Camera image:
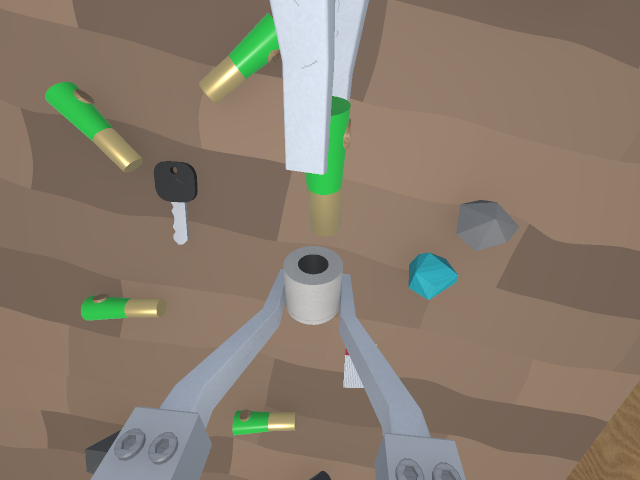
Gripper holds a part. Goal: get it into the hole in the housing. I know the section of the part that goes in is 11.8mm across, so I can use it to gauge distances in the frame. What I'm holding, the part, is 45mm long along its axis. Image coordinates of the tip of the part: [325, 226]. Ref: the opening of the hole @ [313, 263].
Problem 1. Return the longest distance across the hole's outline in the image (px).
31 px
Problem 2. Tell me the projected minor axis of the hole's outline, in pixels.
20 px
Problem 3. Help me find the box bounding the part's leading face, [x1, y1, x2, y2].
[311, 217, 339, 236]
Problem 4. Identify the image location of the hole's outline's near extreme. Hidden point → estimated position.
[312, 274]
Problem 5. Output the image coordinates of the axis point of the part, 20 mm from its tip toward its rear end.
[324, 182]
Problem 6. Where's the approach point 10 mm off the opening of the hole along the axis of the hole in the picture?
[313, 244]
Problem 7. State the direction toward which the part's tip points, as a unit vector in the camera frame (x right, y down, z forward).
[0.03, 0.70, 0.72]
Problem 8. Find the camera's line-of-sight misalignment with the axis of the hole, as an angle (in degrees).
50°
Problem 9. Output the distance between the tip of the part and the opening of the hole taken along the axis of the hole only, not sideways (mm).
16 mm
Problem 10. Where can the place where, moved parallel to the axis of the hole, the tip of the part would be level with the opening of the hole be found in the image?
[324, 258]
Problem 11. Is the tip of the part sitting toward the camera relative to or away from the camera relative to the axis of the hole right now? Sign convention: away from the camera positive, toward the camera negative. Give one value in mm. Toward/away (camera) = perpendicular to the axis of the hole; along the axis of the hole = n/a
4
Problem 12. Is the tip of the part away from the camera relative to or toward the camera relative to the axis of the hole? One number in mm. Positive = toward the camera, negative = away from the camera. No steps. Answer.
-4
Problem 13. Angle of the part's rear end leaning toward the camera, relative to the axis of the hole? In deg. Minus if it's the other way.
11
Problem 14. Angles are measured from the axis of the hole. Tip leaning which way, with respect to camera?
Away from the camera.
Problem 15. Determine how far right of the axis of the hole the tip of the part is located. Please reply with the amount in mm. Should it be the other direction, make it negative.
4
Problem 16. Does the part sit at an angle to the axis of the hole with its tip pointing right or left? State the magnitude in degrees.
right, 3°
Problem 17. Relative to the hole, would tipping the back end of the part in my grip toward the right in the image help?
Yes
